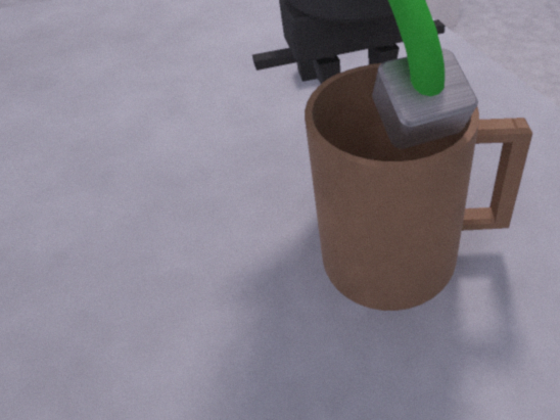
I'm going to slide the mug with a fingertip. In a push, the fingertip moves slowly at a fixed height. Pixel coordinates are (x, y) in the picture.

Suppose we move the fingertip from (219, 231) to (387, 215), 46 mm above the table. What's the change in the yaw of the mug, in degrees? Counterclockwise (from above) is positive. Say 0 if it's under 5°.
14

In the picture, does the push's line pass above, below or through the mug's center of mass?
Below it

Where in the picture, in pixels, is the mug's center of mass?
(401, 195)

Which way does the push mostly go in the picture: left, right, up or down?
right
